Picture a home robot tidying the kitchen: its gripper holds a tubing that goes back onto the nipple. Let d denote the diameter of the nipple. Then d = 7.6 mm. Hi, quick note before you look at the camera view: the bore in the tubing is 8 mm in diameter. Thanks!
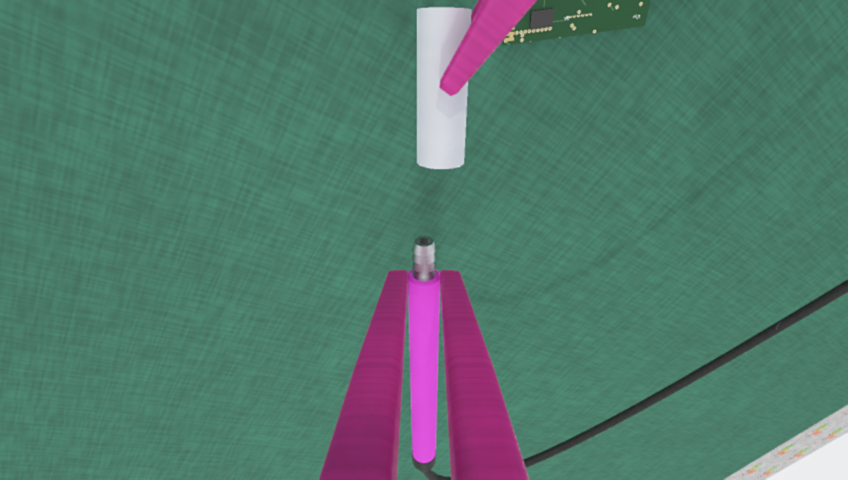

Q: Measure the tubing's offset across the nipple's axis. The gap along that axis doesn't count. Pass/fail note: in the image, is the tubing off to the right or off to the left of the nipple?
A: Off to the right
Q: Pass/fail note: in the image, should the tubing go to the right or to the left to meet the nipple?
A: To the left
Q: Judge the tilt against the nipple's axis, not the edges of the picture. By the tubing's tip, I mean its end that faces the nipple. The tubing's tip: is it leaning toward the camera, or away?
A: toward
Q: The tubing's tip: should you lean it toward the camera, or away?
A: away
